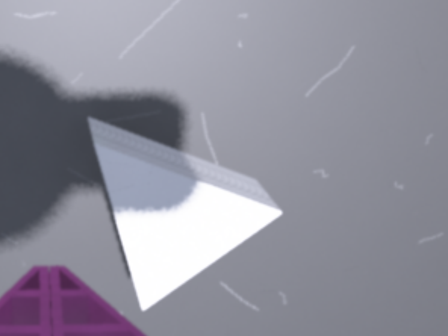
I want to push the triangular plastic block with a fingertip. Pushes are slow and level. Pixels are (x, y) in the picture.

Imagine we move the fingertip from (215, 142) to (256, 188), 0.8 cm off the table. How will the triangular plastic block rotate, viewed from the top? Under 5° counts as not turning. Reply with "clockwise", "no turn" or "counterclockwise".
clockwise
